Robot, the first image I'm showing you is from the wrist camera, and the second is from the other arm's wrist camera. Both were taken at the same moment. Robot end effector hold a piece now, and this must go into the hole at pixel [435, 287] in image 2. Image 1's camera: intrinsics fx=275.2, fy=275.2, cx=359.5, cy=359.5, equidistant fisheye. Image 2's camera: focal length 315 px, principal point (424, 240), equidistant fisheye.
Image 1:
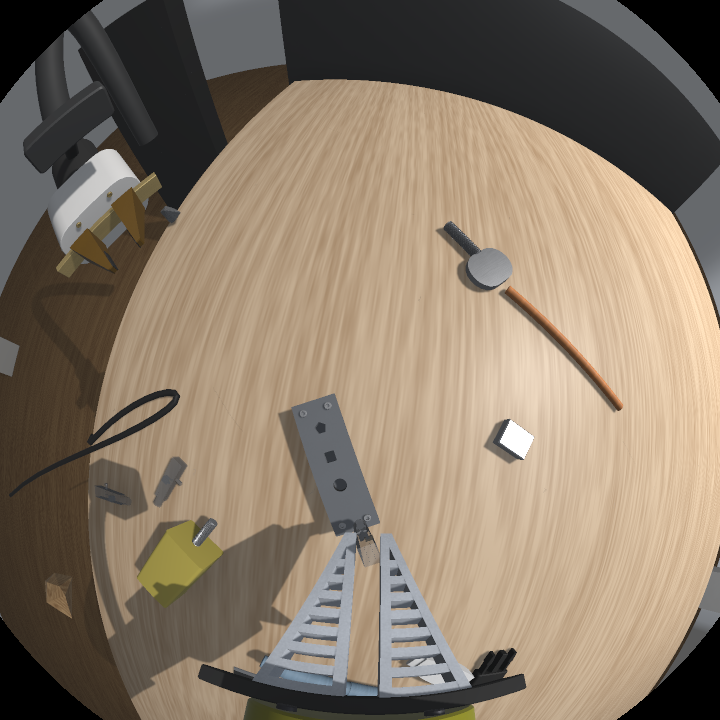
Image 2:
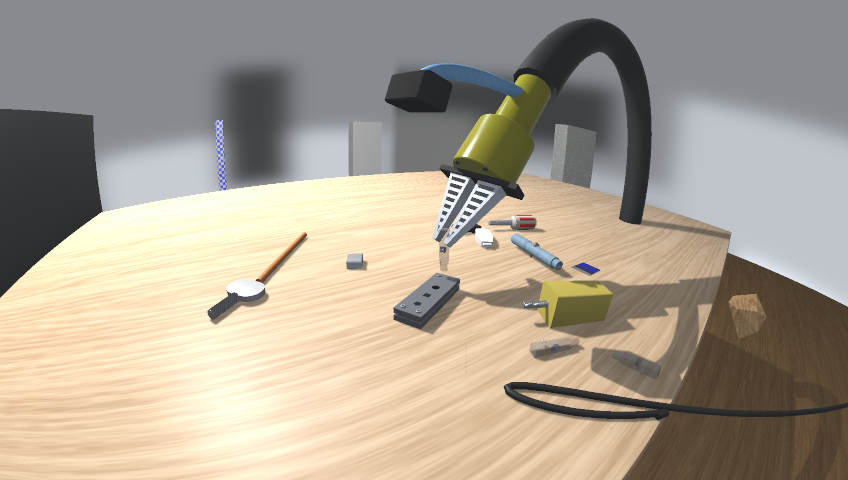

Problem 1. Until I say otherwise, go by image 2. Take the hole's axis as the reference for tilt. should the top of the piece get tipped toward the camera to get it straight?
yes
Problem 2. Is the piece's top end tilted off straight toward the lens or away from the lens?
Away from the lens, 3 degrees.
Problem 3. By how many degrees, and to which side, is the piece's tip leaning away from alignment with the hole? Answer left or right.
3 degrees, right
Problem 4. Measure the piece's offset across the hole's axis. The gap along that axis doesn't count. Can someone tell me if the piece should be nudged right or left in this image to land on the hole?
It should be nudged left.
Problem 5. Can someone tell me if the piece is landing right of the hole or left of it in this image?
It's landing right of it.
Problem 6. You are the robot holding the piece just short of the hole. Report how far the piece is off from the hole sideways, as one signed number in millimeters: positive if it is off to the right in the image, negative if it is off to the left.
+6 mm
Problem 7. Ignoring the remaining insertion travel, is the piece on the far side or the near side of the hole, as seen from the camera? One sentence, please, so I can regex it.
It is on the far side.
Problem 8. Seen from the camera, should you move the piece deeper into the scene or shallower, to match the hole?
Shallower
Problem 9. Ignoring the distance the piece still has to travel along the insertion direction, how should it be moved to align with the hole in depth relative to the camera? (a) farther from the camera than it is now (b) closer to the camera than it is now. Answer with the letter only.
b
